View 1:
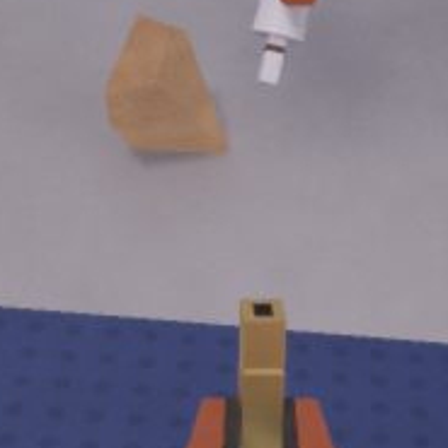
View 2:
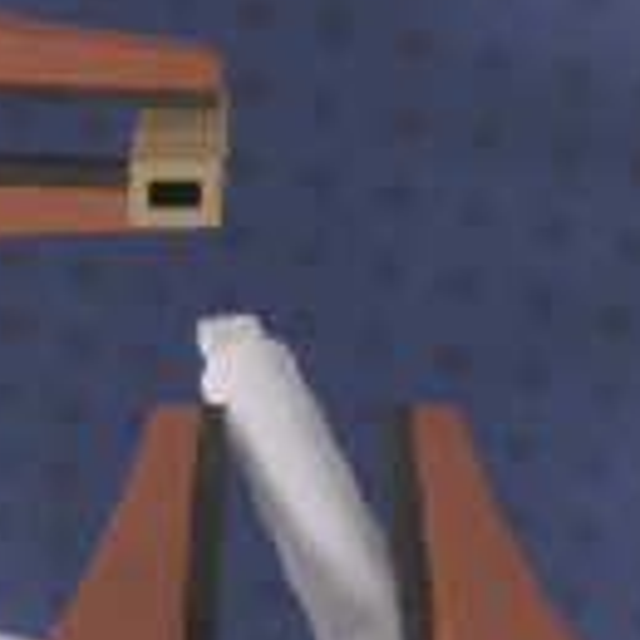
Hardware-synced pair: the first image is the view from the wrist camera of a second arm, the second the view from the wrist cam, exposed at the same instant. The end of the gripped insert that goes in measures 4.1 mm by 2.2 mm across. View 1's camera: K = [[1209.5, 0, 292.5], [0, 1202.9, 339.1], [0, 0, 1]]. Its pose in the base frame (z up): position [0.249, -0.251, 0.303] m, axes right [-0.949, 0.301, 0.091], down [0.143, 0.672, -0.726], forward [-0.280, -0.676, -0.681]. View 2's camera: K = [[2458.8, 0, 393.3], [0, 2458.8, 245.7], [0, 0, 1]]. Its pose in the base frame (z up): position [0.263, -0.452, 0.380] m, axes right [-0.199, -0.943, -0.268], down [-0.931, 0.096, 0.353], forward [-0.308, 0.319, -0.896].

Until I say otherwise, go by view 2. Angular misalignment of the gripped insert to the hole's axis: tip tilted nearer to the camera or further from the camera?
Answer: nearer

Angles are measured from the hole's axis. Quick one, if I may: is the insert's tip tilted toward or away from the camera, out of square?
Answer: Toward

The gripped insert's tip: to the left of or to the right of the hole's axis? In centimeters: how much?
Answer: 0.5 cm right

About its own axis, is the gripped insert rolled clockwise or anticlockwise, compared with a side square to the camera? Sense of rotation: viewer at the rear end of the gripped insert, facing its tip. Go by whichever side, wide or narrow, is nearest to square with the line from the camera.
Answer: clockwise

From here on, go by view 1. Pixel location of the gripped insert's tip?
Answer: x=266, y=83

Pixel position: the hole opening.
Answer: x=262, y=309

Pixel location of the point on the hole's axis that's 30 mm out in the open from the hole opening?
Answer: x=267, y=94

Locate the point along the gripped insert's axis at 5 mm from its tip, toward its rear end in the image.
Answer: x=275, y=45

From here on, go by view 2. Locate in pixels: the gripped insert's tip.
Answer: x=226, y=328

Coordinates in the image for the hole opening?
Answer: x=175, y=194

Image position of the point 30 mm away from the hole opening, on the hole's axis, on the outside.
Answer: x=158, y=324

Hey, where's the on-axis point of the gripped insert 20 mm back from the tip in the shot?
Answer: x=304, y=491

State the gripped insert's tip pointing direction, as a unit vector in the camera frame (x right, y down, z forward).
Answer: [-0.32, -0.53, 0.78]

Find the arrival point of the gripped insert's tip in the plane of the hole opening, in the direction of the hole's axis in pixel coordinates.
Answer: x=233, y=198

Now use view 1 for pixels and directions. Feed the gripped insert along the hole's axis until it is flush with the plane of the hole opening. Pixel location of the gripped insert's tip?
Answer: x=261, y=295
